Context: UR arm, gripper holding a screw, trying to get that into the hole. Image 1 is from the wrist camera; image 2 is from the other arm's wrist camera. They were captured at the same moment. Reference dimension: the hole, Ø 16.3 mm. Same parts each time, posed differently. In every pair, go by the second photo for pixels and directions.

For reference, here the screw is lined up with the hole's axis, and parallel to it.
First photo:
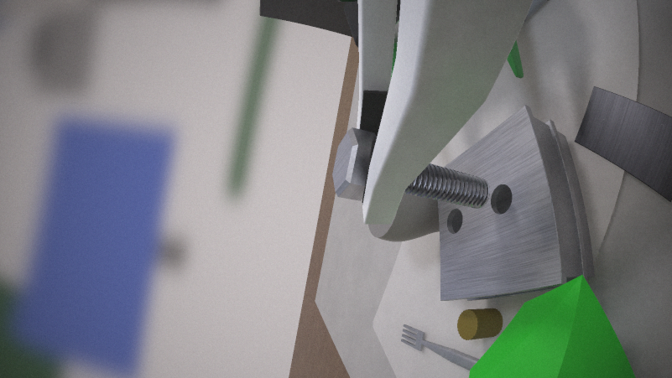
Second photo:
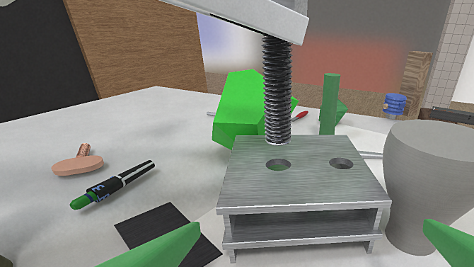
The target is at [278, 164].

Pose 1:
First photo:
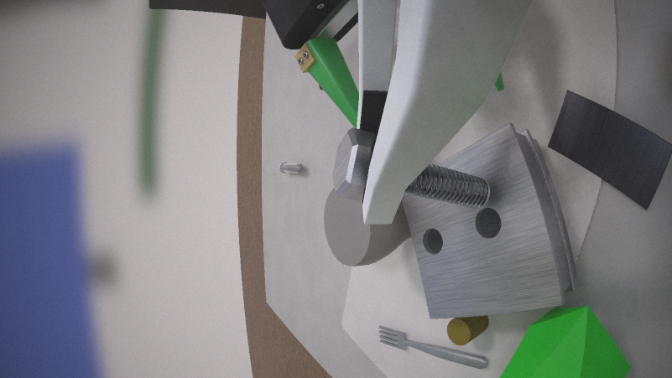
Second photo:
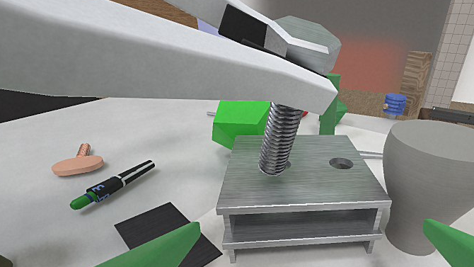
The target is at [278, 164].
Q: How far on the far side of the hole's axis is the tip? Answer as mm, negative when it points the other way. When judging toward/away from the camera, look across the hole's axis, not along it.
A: -15.0
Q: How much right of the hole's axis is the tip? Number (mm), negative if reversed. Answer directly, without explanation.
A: -4.2
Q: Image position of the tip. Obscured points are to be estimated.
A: [271, 166]
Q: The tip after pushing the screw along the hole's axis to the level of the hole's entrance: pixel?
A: [271, 176]

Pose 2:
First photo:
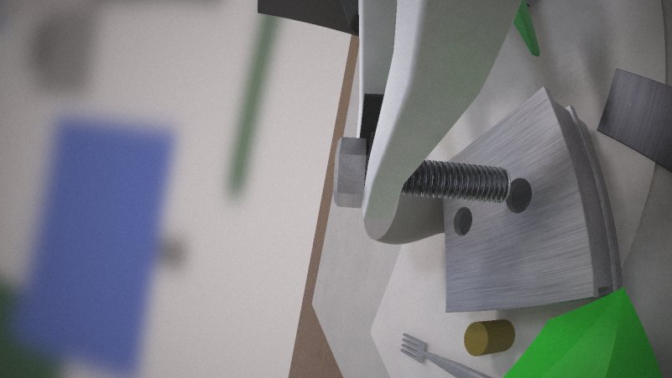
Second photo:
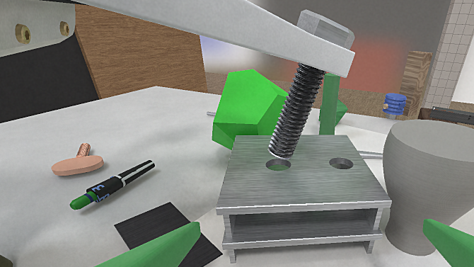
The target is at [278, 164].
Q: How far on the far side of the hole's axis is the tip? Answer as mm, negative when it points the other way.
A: -3.1
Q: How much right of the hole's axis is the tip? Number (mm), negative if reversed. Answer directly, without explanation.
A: 0.8
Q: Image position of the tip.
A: [279, 153]
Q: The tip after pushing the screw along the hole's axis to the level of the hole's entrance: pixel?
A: [279, 166]

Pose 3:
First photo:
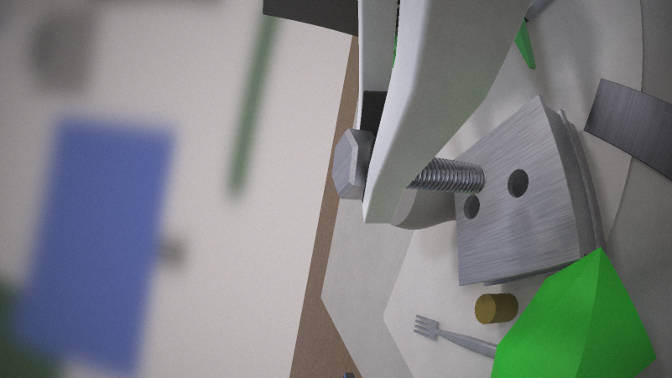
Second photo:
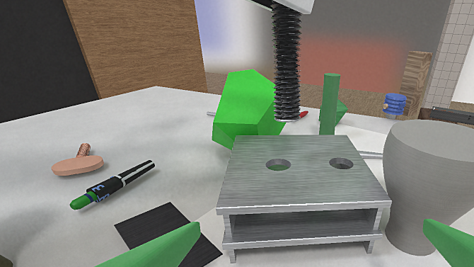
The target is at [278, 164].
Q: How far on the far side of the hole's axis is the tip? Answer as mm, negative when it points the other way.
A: 2.3
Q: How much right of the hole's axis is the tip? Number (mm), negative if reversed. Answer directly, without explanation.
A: 5.5
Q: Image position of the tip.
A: [287, 119]
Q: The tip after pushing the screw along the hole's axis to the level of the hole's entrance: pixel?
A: [287, 162]

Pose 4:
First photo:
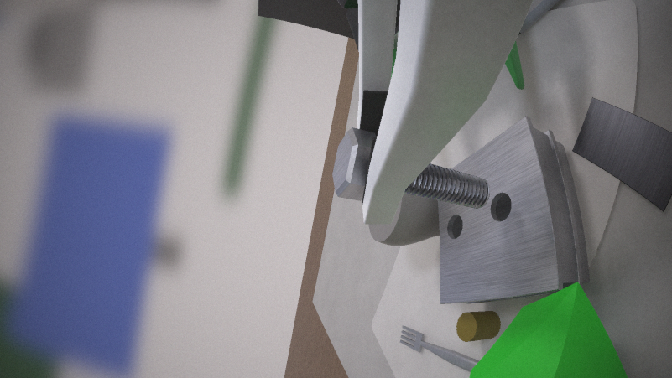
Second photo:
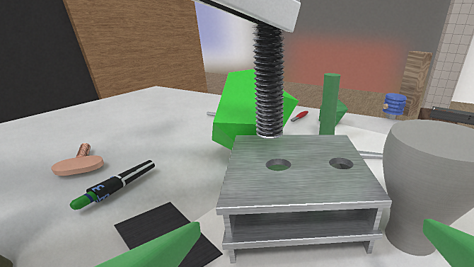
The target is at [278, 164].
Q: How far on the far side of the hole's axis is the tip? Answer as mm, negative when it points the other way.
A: -1.9
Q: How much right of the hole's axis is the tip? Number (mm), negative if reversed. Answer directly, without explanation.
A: -4.9
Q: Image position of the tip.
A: [269, 134]
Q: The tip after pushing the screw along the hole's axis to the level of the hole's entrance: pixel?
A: [270, 166]
